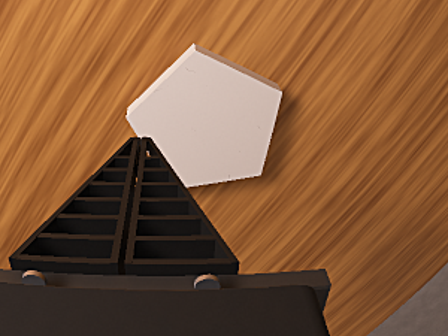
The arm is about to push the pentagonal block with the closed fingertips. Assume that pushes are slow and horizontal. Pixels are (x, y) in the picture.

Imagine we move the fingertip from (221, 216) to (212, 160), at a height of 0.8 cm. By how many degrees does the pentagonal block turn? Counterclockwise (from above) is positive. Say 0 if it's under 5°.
0

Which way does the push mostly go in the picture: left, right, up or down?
up
